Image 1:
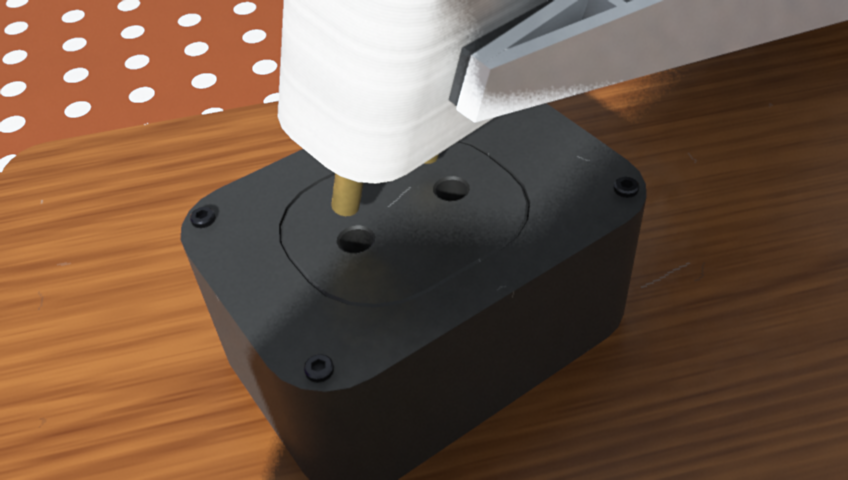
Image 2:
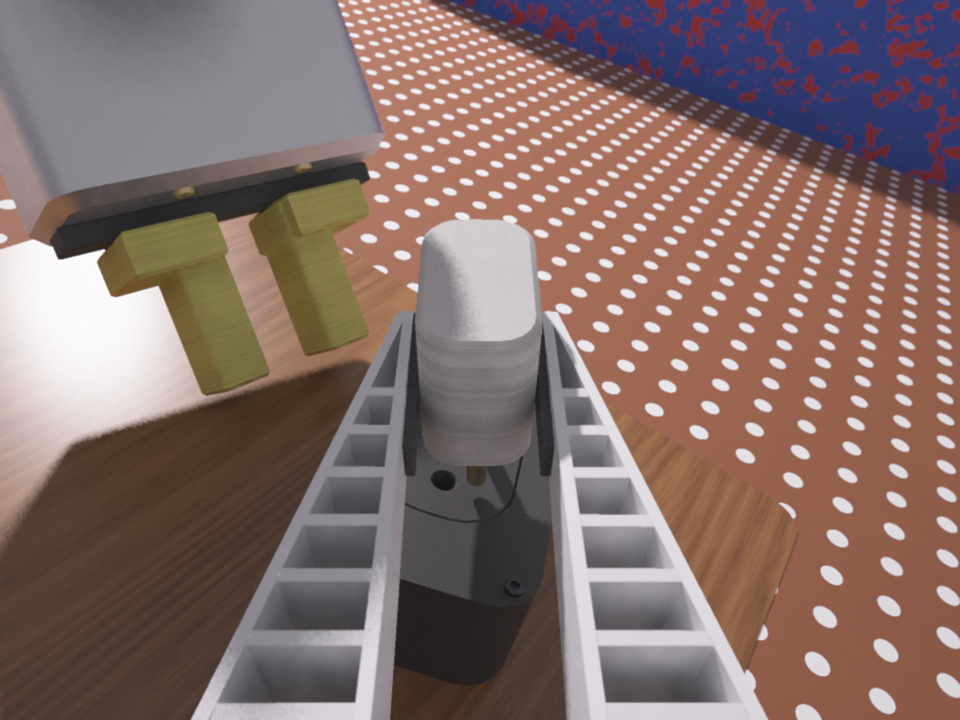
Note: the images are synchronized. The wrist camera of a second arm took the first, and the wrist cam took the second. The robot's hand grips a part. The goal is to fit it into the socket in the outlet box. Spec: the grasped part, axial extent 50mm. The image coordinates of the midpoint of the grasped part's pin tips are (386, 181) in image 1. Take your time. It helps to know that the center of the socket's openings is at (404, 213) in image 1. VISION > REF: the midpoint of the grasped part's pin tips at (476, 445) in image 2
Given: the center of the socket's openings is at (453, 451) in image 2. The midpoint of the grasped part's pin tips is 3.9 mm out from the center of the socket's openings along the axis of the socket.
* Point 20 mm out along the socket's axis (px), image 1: (394, 115)
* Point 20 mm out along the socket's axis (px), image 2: (471, 388)
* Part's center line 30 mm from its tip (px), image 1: (417, 27)
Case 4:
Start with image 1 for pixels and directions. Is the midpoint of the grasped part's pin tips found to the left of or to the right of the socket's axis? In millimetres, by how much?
Left, 2 mm
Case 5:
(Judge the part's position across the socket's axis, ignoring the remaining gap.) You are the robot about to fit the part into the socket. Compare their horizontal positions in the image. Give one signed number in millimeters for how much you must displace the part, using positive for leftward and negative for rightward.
-2 mm
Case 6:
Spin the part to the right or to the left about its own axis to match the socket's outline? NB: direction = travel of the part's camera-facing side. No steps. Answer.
Left
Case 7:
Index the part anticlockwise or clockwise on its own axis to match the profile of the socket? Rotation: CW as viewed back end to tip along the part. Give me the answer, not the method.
Clockwise
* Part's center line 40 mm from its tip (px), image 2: (478, 315)
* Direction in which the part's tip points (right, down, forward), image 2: [-0.01, 0.71, 0.71]
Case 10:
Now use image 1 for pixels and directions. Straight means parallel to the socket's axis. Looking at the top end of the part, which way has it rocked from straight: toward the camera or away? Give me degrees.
Toward the camera, 4°
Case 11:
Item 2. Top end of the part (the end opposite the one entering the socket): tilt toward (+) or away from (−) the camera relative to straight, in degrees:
4°
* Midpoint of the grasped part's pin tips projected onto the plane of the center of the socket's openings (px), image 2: (472, 457)
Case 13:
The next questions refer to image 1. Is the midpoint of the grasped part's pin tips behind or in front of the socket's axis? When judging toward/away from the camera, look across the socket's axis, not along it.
Behind
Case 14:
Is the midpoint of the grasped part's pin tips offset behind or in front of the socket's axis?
Behind
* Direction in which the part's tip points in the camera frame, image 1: [-0.18, 0.64, 0.75]
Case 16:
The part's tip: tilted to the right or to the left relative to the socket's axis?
Left
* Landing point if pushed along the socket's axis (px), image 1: (388, 198)
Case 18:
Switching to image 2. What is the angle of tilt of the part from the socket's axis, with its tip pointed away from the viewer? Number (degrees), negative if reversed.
9
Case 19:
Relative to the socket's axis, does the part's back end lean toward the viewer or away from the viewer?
Toward
